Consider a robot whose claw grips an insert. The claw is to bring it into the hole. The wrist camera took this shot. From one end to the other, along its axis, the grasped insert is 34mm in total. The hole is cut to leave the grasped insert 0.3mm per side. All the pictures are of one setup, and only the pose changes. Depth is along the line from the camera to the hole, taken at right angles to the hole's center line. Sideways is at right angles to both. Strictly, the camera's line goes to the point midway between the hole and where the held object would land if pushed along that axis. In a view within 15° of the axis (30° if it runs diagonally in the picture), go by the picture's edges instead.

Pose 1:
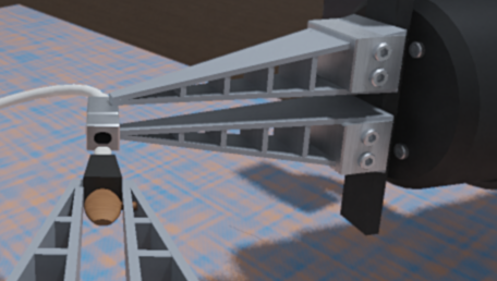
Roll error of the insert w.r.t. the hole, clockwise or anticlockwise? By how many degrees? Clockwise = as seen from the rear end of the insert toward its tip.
0°
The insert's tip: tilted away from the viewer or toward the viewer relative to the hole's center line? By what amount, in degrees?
0°
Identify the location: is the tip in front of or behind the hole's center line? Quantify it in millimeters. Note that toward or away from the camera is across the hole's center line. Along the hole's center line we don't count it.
0.0 mm
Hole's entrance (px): (102, 138)

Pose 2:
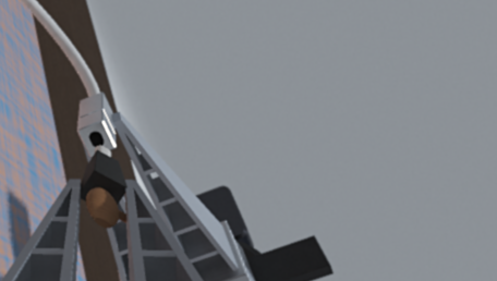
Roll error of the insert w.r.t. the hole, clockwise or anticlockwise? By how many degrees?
Anticlockwise, 36°
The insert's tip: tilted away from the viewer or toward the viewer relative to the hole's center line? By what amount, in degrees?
0°
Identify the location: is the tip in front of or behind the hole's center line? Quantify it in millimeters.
In front, 0.7 mm
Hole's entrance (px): (96, 139)

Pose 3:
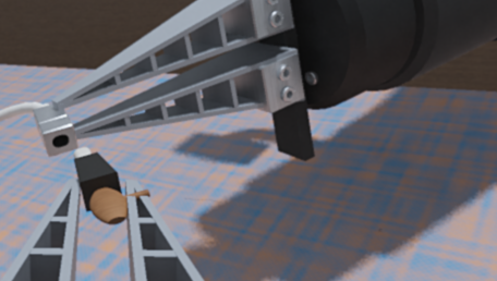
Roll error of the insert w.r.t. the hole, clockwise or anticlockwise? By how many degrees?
Clockwise, 1°
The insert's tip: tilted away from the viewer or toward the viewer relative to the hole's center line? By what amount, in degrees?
Toward, 3°
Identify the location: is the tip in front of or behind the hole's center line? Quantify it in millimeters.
In front, 1.1 mm
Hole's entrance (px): (60, 141)

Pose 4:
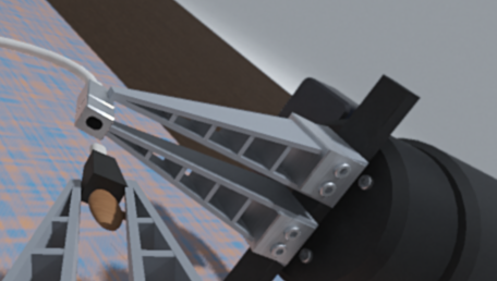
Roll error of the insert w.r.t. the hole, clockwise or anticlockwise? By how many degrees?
Anticlockwise, 4°
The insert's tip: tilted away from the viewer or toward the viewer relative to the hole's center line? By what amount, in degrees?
Toward, 3°
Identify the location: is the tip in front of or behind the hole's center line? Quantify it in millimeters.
Behind, 0.8 mm
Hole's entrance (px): (94, 123)

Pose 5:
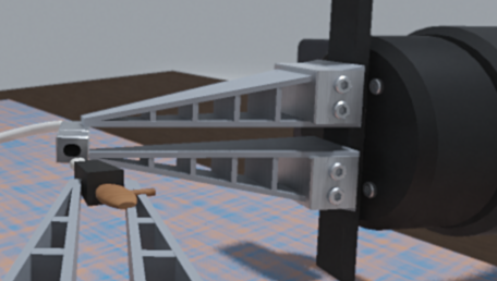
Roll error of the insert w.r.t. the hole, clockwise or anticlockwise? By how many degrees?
Anticlockwise, 1°
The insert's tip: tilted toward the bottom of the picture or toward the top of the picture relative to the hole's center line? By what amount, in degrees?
Up, 1°
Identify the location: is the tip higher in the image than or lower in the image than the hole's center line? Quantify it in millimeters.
Lower, 0.8 mm
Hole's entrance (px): (72, 150)

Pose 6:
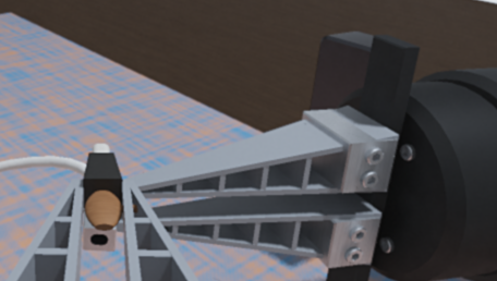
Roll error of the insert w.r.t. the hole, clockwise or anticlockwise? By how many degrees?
Anticlockwise, 3°
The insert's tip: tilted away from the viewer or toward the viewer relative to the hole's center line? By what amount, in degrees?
Toward, 2°
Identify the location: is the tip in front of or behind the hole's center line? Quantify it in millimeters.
In front, 29.5 mm
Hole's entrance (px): (99, 239)

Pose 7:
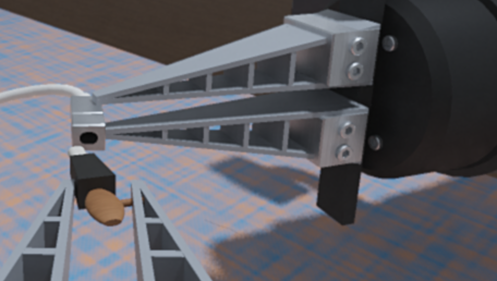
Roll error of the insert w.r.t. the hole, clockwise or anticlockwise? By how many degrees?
0°
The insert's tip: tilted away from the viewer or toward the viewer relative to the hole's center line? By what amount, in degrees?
Toward, 2°
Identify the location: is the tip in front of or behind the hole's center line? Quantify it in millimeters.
0.0 mm
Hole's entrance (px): (88, 138)

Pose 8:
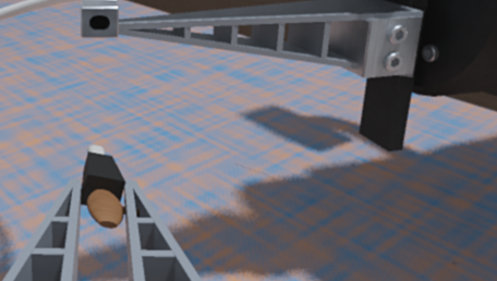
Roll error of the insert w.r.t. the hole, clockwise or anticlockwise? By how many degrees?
Clockwise, 13°
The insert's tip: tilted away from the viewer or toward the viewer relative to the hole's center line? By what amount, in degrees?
0°
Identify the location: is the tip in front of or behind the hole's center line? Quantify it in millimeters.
Behind, 34.4 mm
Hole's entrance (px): (99, 22)
